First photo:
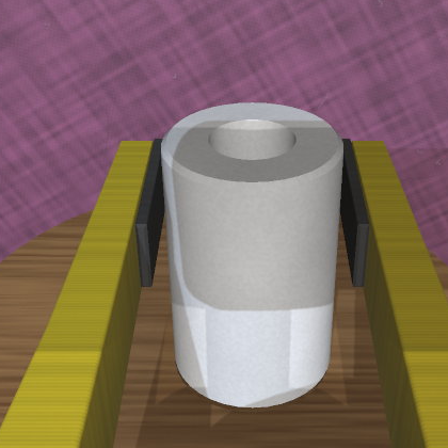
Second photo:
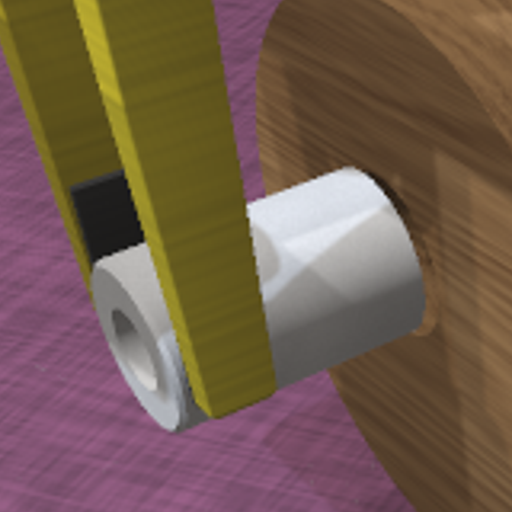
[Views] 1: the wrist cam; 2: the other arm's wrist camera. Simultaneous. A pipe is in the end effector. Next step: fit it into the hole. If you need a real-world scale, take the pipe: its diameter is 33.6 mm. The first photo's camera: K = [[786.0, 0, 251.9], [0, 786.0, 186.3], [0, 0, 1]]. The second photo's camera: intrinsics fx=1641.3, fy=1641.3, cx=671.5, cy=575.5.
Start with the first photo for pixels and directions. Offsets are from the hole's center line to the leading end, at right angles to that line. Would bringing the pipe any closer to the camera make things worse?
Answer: Yes
